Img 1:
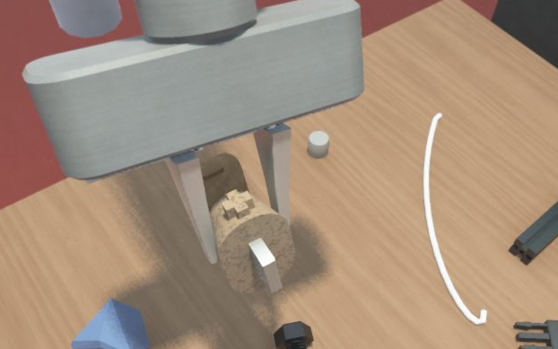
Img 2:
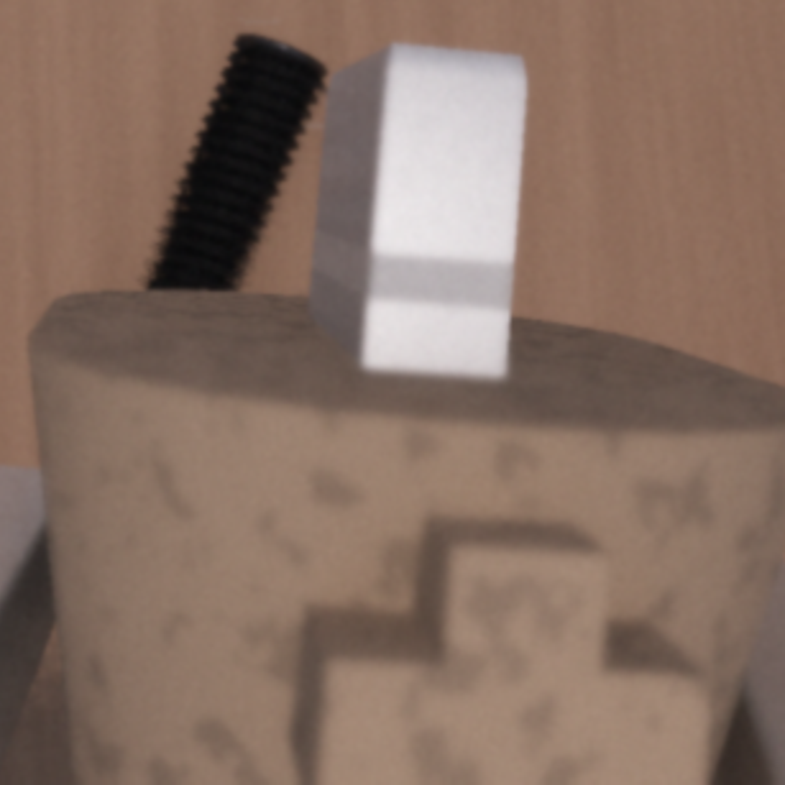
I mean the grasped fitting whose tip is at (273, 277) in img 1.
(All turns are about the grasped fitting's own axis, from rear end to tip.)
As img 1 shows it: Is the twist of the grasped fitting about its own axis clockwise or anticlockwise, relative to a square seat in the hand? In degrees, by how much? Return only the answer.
Anticlockwise, 9.5°
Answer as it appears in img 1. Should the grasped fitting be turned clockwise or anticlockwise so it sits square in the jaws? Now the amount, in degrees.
Clockwise, 9.5°
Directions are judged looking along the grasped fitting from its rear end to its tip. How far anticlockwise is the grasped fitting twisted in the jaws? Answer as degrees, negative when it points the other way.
-9.5
